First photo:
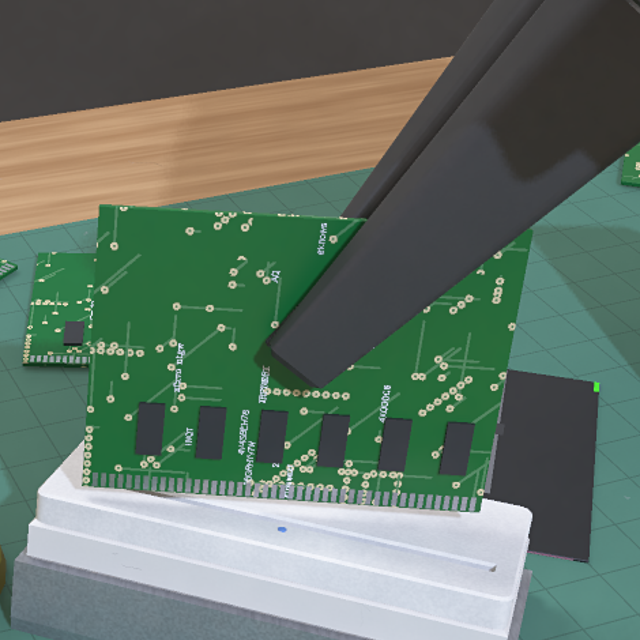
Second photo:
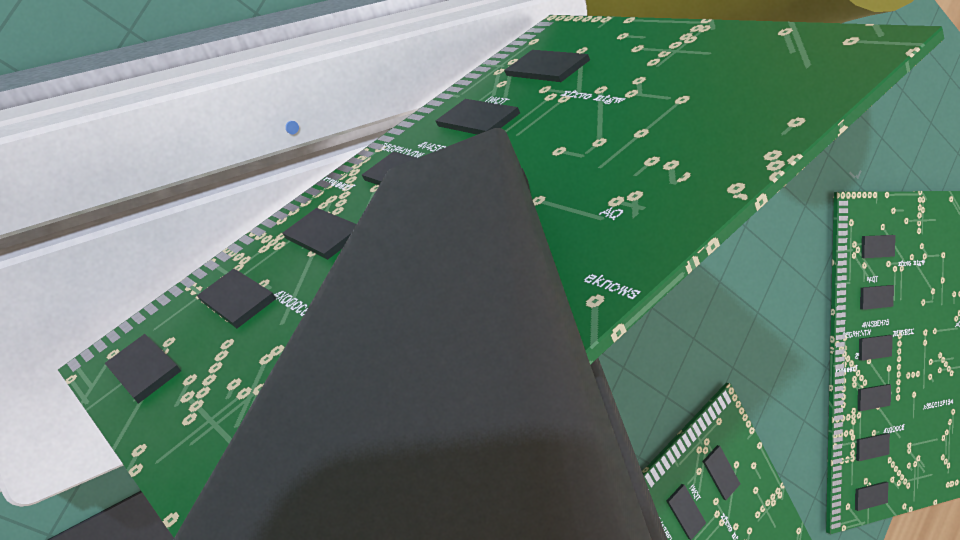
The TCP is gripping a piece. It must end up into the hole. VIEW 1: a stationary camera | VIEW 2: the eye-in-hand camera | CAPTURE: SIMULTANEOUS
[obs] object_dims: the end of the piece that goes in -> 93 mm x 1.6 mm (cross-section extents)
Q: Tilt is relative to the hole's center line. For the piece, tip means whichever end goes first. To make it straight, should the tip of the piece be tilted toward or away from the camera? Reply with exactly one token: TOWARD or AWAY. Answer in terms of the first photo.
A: TOWARD

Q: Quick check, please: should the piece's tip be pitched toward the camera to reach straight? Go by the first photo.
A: Yes

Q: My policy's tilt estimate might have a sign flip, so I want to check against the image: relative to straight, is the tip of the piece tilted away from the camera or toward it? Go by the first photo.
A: The tip is tilted away from the camera.

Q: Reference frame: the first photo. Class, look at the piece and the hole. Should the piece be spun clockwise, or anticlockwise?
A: clockwise

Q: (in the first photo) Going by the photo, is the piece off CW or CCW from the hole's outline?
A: It's off 17° CCW.

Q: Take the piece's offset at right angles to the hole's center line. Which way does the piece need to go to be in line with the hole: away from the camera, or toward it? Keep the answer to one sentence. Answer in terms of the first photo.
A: It needs to go toward the camera.

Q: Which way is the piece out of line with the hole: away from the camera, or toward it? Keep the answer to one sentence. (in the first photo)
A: It is out of line away from the camera.

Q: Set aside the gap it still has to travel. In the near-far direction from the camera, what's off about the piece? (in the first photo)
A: It's too far from the camera.

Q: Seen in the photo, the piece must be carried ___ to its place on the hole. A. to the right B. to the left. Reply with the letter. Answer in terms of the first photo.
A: A

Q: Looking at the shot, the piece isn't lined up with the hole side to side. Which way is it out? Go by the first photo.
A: Left

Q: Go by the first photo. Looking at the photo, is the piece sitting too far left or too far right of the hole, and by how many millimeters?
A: Too far left, 2.6 mm
